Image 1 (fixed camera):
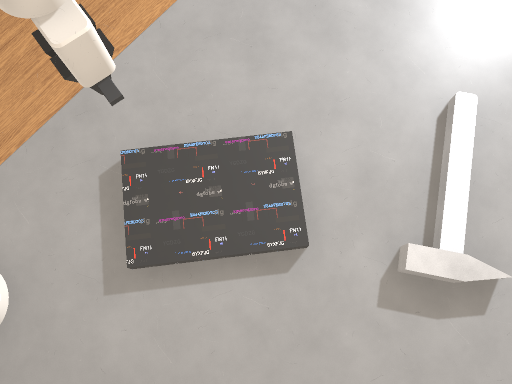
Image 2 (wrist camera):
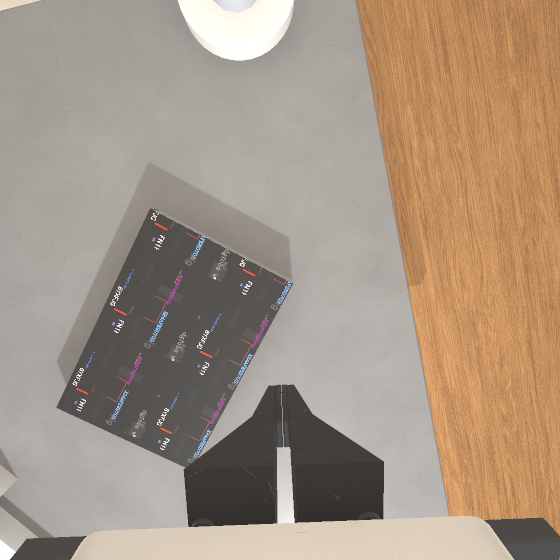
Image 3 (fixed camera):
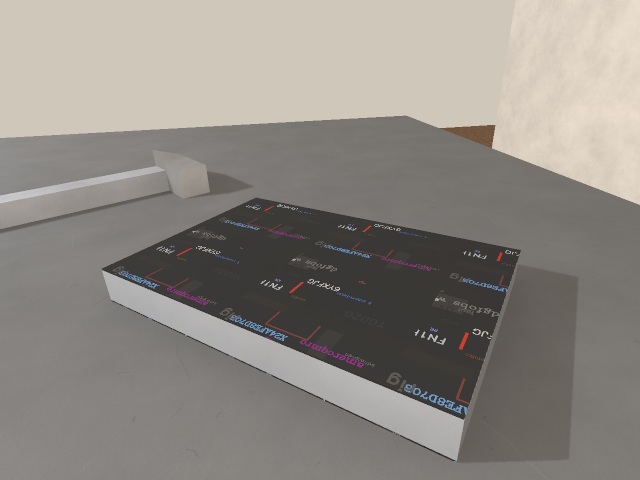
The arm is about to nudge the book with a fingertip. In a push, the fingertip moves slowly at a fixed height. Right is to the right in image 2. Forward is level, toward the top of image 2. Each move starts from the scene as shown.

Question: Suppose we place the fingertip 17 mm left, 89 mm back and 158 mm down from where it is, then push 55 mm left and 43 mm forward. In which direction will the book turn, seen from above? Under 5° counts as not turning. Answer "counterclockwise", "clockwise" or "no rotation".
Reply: no rotation

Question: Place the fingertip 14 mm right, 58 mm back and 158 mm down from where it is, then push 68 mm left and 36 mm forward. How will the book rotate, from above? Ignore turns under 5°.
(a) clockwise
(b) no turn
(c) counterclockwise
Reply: c

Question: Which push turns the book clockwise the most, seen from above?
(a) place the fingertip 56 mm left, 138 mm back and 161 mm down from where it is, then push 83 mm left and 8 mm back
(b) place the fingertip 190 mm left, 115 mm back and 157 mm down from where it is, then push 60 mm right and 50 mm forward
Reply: (a)

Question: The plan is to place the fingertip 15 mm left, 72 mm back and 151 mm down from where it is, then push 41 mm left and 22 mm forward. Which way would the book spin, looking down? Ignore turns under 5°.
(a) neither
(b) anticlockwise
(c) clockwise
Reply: a

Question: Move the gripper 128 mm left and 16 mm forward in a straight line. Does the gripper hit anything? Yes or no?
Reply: No

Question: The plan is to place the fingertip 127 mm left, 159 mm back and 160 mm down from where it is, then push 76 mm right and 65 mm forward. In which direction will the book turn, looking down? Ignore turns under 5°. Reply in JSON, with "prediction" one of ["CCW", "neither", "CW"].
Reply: {"prediction": "CCW"}

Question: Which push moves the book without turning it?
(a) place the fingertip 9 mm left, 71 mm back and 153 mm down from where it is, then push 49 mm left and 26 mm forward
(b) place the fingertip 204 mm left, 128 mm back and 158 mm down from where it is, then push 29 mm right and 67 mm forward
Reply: (a)

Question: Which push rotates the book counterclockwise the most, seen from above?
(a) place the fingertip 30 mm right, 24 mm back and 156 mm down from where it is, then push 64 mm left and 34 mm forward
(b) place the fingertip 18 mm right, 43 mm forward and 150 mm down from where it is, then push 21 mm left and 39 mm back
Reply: (a)

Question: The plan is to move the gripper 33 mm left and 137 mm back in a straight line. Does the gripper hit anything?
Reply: No.

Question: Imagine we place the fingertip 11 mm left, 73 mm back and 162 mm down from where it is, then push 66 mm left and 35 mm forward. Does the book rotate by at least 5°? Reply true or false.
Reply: false
